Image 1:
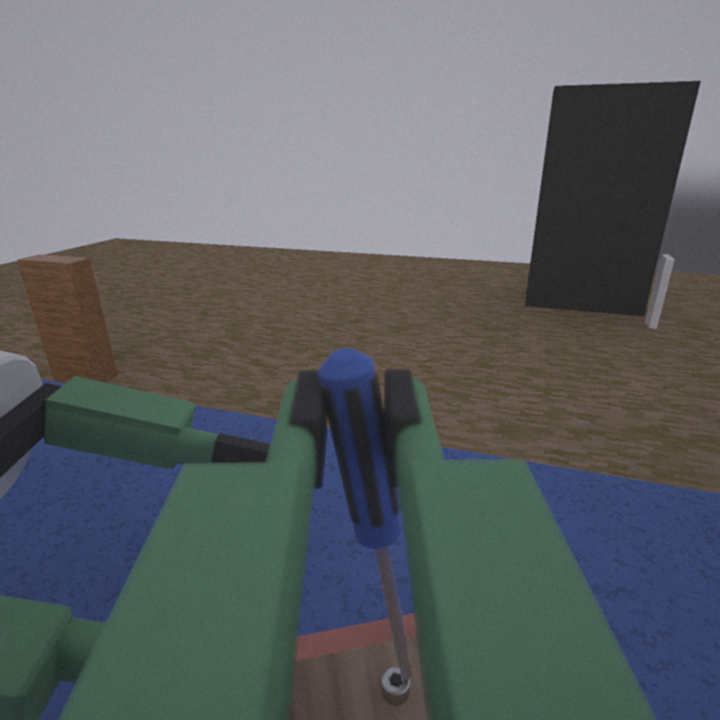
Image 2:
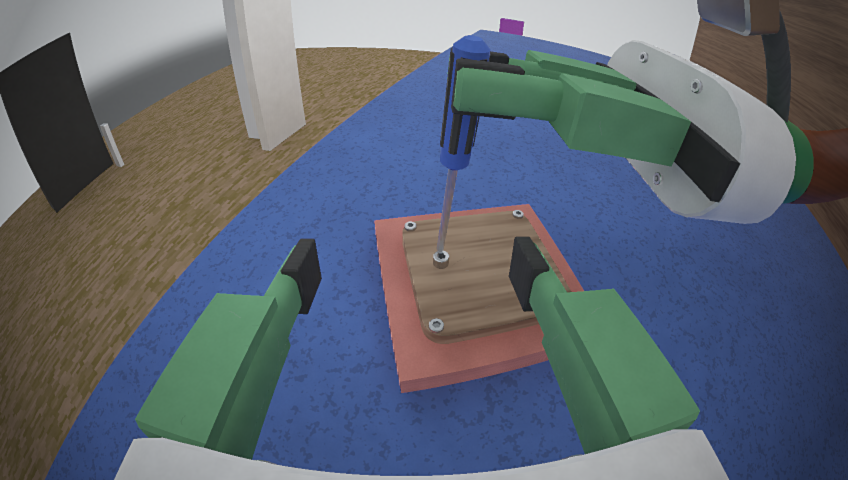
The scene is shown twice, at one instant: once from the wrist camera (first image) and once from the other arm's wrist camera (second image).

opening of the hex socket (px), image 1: [396, 679]
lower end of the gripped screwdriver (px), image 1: [406, 673]
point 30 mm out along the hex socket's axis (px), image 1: [398, 608]
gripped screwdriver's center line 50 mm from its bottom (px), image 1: [382, 553]
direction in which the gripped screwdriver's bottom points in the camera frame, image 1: [0.15, 0.89, 0.44]
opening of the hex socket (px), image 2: [441, 255]
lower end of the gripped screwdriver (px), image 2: [439, 249]
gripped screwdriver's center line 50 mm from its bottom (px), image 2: [452, 175]
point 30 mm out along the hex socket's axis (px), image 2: [445, 209]
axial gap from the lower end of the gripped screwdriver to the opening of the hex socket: 1.3 mm
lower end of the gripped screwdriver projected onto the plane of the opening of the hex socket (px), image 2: [439, 251]
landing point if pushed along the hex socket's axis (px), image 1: [406, 676]

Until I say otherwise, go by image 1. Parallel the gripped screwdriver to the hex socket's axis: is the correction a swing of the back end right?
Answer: yes

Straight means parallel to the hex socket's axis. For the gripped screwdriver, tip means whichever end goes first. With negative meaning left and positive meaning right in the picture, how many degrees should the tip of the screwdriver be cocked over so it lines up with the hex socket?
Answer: -8°

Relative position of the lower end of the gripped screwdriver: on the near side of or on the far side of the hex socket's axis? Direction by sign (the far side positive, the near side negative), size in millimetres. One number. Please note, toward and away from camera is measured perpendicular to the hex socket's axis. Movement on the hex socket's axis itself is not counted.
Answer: +1.1

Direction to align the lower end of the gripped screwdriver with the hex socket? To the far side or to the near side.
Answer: near side

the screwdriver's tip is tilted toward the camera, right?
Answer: no

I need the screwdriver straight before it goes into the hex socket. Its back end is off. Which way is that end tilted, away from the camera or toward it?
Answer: Toward the camera.

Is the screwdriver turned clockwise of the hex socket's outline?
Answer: Yes.

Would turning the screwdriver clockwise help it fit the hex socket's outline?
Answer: No.
